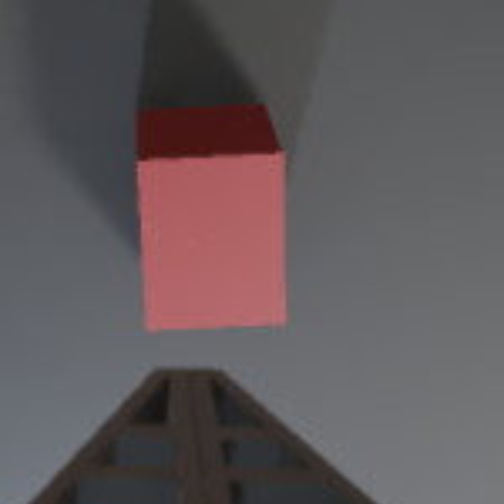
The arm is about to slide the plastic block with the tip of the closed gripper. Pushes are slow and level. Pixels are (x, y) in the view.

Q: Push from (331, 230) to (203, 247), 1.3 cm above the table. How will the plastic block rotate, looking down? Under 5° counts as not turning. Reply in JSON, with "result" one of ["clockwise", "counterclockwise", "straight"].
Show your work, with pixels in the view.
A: In the view, it goes mostly left.
The center of mass is at (207, 213). Projected to the push's height, it's at (206, 204).
The push's line passes below the center of mass.
Pushing left, below the center of mass, turns it clockwise.
Answer: {"result": "clockwise"}
